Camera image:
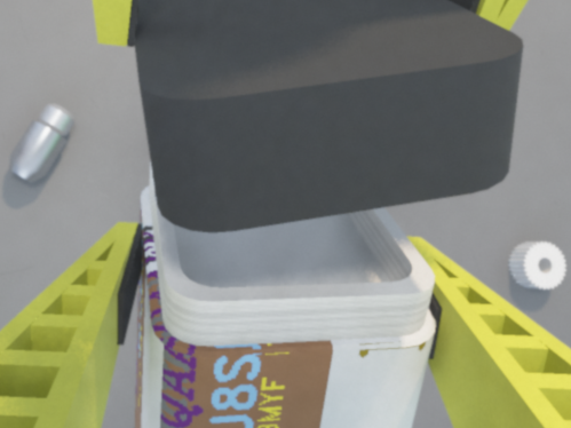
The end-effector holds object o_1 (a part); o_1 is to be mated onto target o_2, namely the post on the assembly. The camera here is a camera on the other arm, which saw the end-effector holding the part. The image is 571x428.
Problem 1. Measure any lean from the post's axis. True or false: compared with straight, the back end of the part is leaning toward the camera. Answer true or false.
true
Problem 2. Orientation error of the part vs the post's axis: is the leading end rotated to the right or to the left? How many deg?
Right, 9°
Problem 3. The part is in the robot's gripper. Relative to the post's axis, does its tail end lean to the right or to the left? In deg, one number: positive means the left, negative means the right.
9
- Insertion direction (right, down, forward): [-0.08, 0.91, 0.40]
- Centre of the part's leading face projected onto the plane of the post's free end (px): (282, 230)
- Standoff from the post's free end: 21 mm
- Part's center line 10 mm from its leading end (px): (293, 62)
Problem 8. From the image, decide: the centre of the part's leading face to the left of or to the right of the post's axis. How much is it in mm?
Right, 2 mm
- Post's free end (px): (273, 208)
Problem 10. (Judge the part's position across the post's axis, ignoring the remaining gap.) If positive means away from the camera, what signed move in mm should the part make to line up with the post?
+8 mm
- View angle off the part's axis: 66°
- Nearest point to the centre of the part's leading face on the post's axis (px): (285, 104)
